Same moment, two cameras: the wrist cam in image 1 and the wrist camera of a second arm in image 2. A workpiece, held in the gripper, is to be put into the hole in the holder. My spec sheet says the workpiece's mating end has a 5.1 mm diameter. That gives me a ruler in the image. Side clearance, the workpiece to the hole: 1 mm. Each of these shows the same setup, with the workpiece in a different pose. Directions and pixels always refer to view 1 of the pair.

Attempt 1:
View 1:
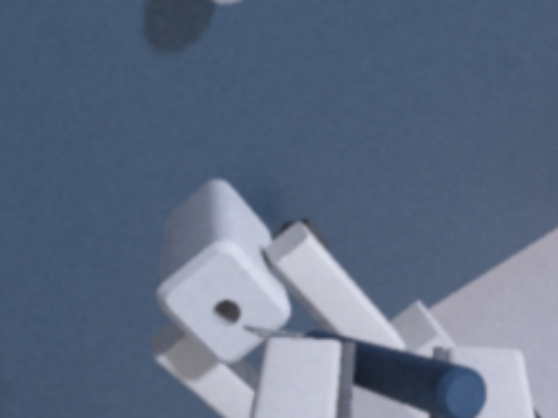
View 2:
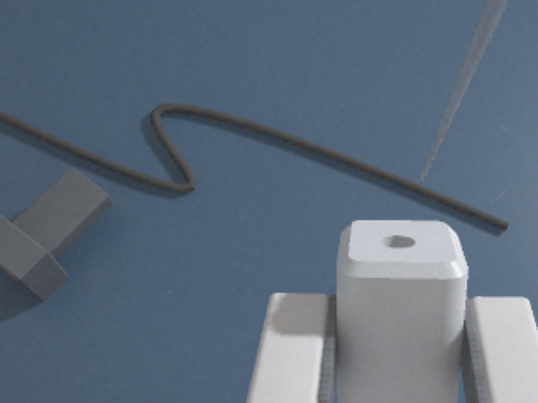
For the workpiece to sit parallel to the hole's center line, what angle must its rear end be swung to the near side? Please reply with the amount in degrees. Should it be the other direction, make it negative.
-16
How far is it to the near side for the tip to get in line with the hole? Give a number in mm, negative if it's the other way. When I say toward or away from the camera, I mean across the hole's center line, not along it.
-0.9
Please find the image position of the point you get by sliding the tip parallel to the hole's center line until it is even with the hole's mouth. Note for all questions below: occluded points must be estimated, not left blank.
[242, 307]
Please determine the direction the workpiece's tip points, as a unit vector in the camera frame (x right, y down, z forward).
[-0.41, -0.09, 0.91]

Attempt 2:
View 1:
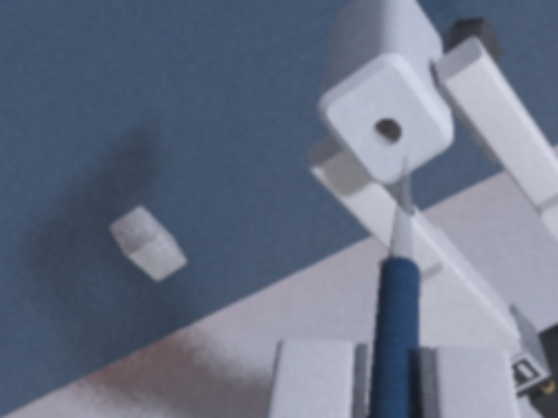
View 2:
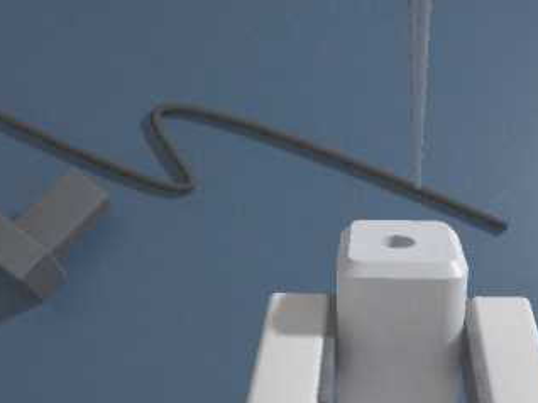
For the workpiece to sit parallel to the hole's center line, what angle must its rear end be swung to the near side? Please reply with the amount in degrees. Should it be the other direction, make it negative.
0
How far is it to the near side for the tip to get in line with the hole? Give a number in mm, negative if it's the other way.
0.8
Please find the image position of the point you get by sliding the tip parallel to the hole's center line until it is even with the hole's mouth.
[405, 135]
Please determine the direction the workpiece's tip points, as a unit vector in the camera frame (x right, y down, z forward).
[0.05, -0.60, 0.80]

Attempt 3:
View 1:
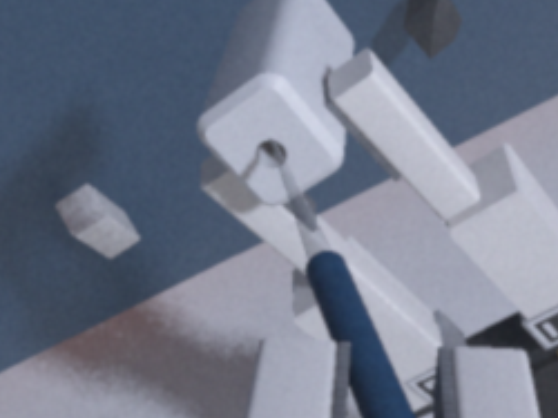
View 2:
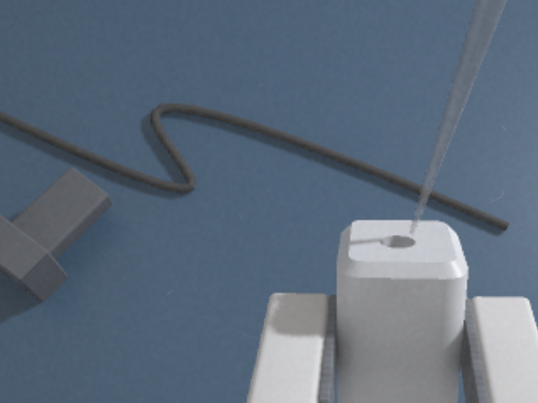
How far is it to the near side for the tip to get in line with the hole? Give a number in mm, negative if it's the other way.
-3.9
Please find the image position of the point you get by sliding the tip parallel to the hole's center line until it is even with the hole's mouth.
[272, 138]
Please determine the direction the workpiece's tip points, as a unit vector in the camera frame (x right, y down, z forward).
[-0.29, -0.62, 0.73]

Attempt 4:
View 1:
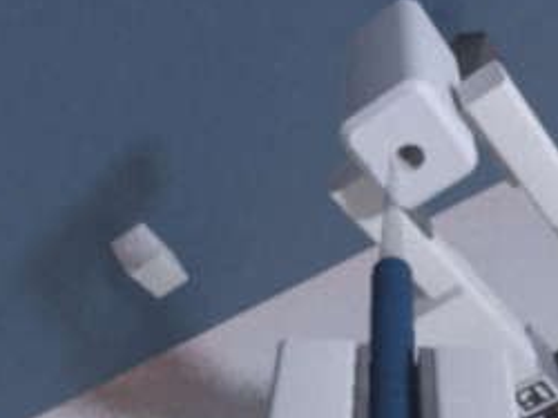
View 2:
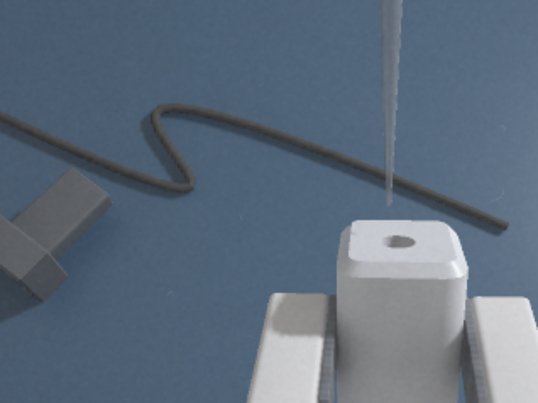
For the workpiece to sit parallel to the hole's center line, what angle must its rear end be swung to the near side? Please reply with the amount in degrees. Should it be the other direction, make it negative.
0
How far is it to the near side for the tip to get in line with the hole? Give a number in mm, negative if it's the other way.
-3.3
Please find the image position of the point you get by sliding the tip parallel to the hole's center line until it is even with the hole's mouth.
[391, 145]
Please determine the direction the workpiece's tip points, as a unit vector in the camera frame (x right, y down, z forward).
[0.01, -0.59, 0.80]

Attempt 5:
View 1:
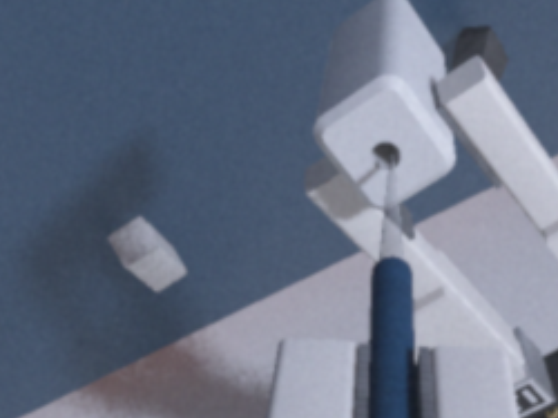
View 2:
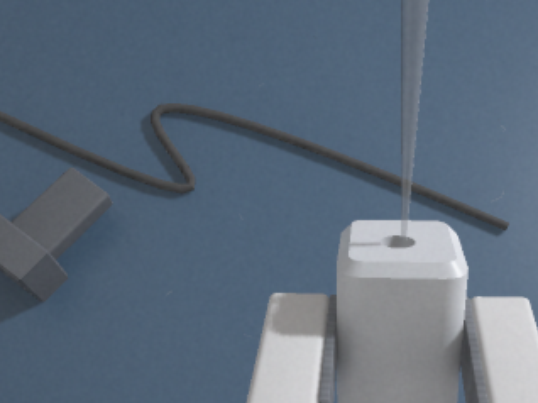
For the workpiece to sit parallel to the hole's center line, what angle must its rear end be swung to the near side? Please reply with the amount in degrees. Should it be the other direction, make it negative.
0
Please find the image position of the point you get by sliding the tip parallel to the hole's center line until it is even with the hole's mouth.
[391, 156]
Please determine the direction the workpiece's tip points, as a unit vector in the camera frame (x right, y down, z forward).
[0.01, -0.59, 0.80]
